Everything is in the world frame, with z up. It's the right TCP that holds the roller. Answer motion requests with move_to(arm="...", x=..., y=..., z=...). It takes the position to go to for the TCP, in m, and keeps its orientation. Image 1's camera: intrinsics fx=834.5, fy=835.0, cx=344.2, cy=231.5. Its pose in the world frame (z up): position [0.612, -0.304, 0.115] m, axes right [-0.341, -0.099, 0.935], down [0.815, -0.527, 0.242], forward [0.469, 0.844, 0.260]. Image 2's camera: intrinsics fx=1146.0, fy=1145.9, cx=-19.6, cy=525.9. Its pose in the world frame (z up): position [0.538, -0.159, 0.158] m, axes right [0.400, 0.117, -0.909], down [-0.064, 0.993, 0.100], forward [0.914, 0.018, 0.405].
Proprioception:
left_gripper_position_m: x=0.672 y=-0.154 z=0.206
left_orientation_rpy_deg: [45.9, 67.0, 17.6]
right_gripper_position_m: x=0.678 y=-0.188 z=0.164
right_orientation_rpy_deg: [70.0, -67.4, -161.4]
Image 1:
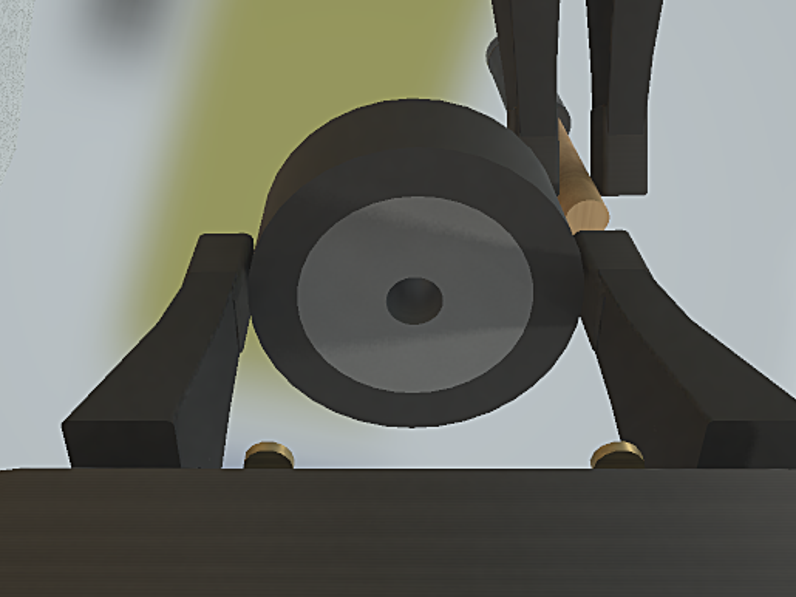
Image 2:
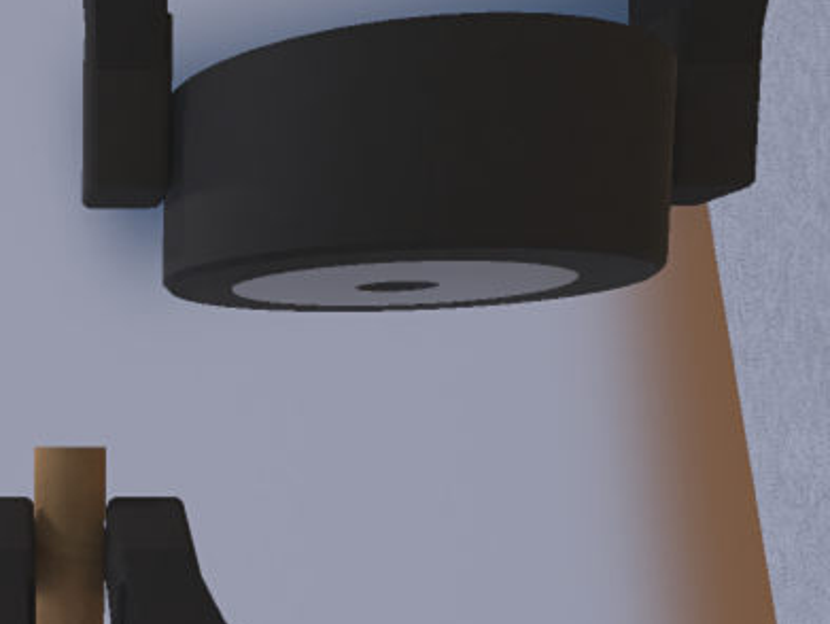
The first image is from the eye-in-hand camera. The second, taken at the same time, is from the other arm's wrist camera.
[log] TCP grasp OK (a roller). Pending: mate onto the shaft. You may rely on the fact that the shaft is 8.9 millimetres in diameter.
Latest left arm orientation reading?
[45.9, 67.0, 17.6]
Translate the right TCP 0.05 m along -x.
move_to(arm="right", x=0.628, y=-0.188, z=0.164)
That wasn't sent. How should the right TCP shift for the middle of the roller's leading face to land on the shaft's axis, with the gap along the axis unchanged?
move_to(arm="right", x=0.671, y=-0.193, z=0.201)
